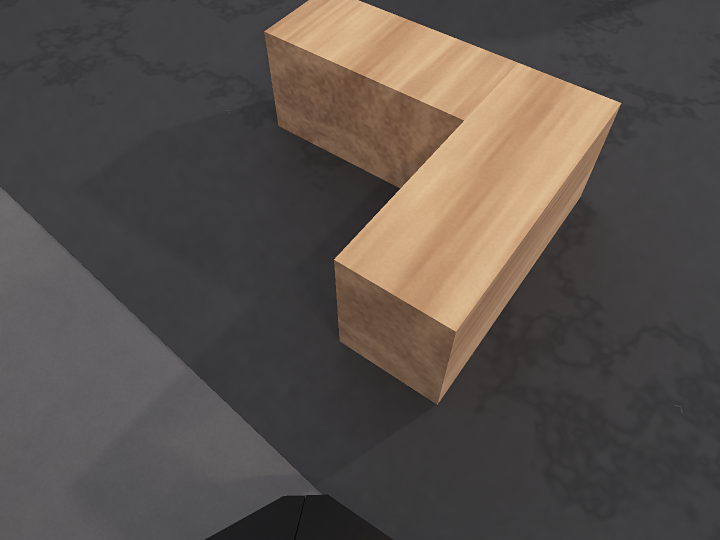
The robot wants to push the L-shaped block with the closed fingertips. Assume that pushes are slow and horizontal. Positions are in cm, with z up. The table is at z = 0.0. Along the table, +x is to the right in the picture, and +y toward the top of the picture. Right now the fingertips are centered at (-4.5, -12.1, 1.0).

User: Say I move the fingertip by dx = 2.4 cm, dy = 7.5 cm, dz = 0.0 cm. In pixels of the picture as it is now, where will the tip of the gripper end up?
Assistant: (412, 225)

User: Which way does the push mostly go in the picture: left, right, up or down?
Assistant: up

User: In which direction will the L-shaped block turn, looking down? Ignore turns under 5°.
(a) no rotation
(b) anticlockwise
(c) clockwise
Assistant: a

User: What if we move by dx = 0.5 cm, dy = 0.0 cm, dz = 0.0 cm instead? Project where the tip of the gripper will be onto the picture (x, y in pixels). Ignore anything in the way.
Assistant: (335, 531)
